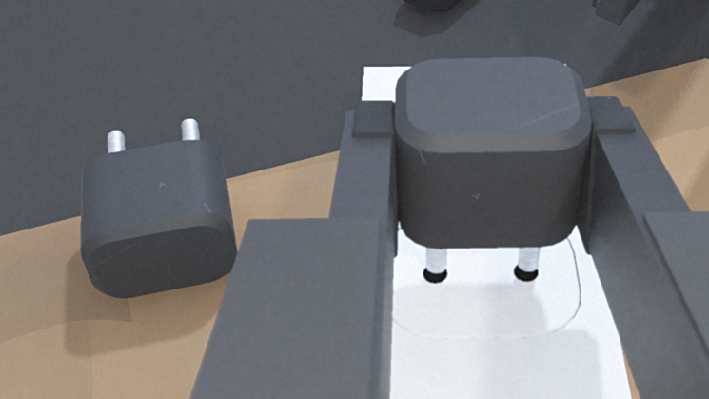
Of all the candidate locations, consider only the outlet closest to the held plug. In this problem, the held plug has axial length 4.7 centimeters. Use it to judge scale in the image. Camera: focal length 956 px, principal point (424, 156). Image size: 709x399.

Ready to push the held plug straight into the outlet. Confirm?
Yes. It's lined up and straight, so guide it straight in.
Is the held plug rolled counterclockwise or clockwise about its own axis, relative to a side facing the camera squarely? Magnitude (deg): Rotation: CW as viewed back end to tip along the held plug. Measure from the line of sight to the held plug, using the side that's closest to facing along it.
Counterclockwise, 6 degrees
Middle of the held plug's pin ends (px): (482, 265)
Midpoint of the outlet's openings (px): (480, 272)
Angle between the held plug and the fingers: 70 degrees
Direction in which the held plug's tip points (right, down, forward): [0.01, 0.72, 0.70]
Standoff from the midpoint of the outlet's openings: 2.5 mm
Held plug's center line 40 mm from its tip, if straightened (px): (490, 122)
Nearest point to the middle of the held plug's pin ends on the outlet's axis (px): (481, 265)
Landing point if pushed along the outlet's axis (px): (481, 273)
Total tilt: 0 degrees
